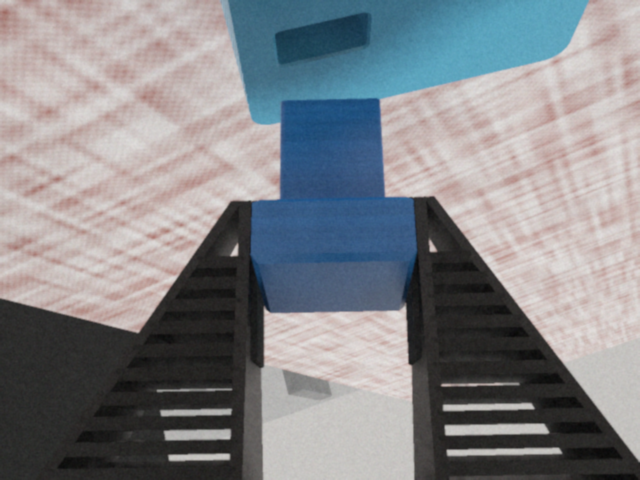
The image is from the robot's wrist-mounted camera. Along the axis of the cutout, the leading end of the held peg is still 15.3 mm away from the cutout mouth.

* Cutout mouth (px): (322, 41)
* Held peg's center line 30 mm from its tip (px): (334, 280)
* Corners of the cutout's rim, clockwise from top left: (275, 34), (369, 13), (367, 47), (279, 67)
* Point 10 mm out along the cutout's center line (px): (337, 87)
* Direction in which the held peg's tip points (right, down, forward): [-0.01, -0.91, 0.42]
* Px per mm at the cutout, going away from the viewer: 3.4
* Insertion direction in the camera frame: [-0.25, -0.89, 0.37]
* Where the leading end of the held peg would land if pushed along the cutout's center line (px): (308, 43)
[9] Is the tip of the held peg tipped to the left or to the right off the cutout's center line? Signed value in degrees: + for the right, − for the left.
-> 13
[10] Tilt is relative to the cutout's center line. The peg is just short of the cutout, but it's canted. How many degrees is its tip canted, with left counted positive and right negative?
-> -13°
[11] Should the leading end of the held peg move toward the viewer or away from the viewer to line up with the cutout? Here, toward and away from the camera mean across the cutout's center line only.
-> Away
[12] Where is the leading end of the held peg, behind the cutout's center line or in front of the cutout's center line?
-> In front
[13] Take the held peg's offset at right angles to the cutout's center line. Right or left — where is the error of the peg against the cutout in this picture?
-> Left
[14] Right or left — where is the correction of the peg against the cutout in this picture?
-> Right
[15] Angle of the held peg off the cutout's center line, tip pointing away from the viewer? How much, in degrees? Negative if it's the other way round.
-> 4
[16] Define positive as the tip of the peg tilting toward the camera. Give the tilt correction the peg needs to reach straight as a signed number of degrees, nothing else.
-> 4
